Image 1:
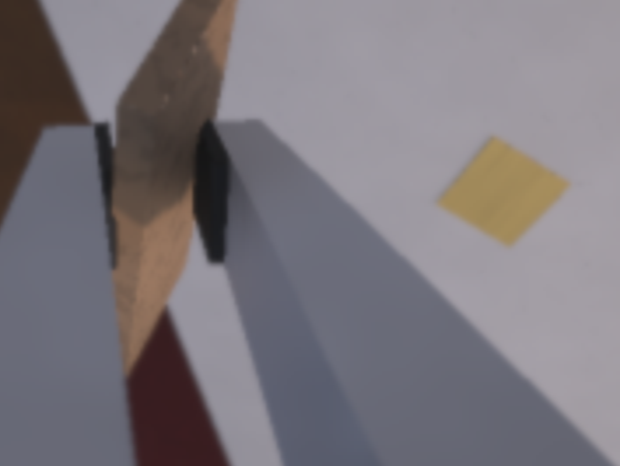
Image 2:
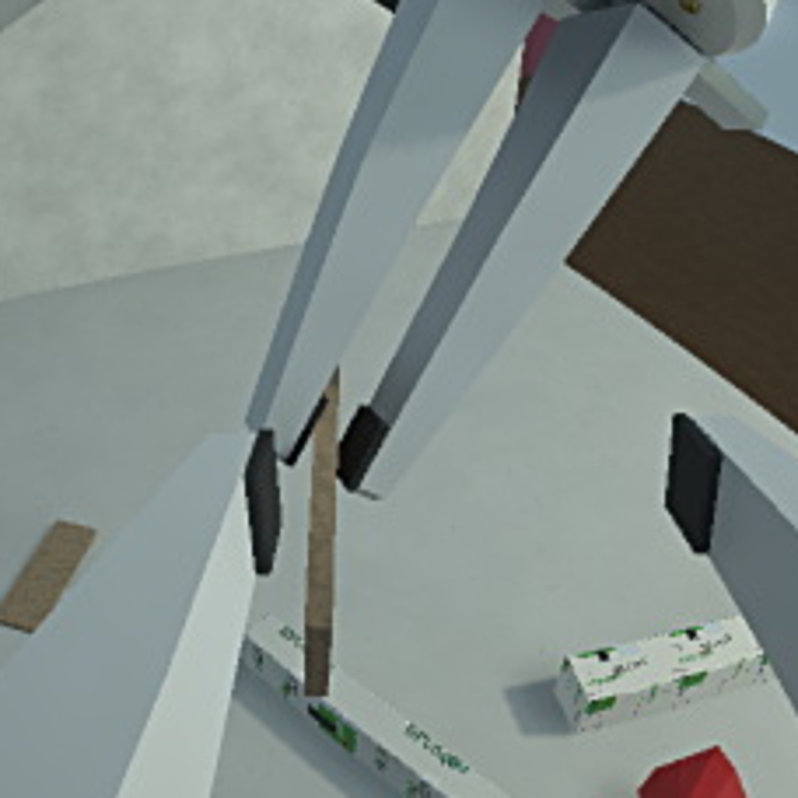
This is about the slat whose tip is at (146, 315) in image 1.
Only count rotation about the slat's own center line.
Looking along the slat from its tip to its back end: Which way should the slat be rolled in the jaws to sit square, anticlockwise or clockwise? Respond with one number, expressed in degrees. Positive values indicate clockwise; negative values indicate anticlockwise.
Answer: 30
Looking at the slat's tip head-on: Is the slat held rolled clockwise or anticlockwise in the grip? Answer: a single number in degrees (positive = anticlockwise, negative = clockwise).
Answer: 30
